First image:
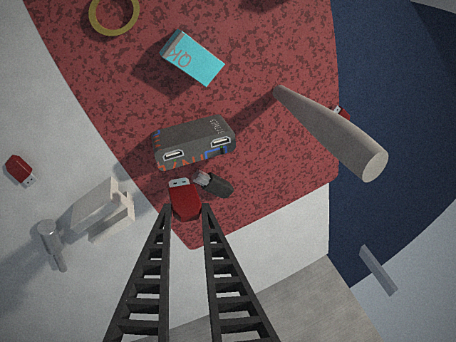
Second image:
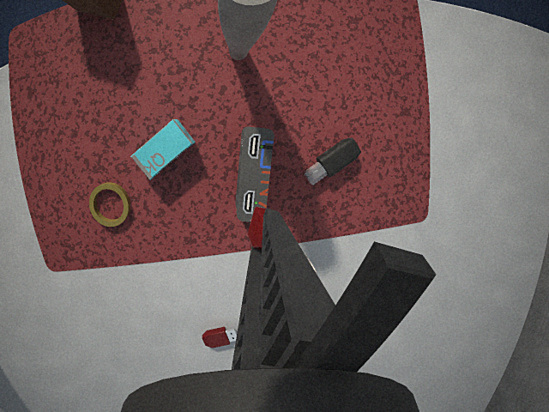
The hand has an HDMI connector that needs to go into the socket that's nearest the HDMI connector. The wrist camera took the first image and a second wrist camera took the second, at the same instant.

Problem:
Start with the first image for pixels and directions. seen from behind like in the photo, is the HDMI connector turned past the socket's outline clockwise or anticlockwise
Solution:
clockwise

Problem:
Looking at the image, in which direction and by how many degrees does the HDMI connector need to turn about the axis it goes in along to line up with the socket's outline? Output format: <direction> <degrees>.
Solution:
counterclockwise 10

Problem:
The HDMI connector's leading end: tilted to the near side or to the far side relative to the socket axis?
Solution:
Near side

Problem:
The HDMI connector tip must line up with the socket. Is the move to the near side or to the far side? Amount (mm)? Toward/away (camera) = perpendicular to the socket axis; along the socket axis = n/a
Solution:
Near side, 2.4 mm

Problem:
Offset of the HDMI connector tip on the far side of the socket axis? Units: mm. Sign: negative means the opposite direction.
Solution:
2.4
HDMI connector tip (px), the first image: (178, 180)
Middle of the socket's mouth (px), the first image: (173, 154)
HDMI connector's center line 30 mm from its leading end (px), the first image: (188, 214)
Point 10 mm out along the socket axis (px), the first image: (175, 161)
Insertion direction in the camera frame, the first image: [-0.33, -0.59, 0.74]
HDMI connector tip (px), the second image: (255, 217)
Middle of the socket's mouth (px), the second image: (248, 202)
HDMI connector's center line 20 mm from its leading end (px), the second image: (262, 228)
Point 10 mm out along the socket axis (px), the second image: (249, 206)
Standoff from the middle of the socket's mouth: 29.3 mm
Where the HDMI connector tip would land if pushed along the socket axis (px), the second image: (251, 204)
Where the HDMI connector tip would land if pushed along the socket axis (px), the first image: (171, 157)
